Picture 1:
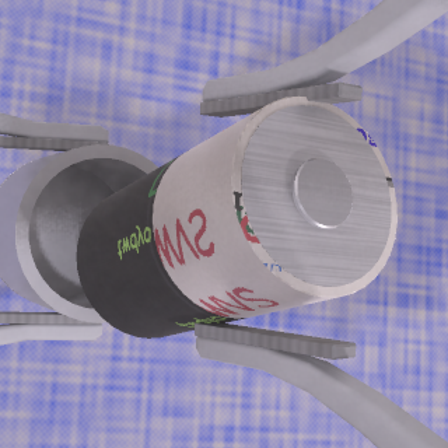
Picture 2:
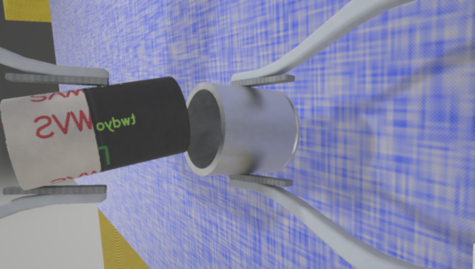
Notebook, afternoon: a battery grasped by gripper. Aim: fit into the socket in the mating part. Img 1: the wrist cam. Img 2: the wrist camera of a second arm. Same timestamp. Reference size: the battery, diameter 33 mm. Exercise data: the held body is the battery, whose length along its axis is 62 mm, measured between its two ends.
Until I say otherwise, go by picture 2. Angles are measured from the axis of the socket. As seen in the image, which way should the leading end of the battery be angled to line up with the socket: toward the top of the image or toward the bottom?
bottom
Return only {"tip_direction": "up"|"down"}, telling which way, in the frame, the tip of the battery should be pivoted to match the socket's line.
{"tip_direction": "down"}
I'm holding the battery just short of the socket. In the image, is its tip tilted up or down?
Up
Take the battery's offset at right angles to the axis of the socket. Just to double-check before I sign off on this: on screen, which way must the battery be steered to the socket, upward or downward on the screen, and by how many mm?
Downward, 6 mm
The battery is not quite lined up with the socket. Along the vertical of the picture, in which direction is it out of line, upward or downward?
Upward
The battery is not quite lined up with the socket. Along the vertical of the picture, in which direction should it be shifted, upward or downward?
Downward
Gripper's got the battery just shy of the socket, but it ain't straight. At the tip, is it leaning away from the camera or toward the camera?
Toward
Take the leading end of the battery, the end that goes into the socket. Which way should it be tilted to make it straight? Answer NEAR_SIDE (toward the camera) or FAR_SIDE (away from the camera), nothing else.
FAR_SIDE
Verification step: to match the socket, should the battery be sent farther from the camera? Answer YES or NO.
NO
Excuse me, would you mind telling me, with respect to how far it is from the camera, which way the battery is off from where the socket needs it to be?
Too far from the camera
